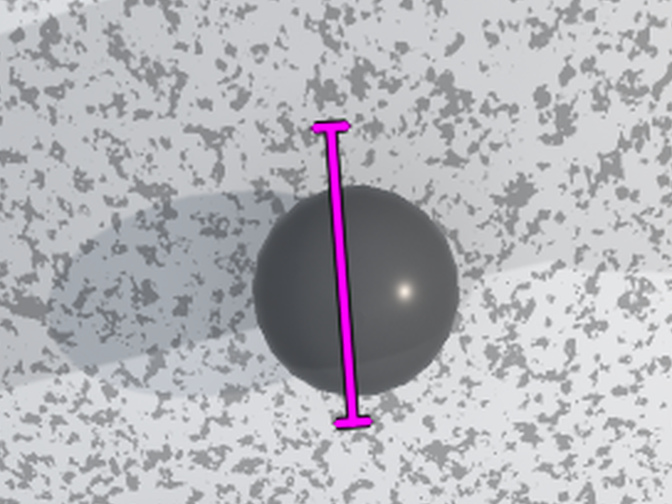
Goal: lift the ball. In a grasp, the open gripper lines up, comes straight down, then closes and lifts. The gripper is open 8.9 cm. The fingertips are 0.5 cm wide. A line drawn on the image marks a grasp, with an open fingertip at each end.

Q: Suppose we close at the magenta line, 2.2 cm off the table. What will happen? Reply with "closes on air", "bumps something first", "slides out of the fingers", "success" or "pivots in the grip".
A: success
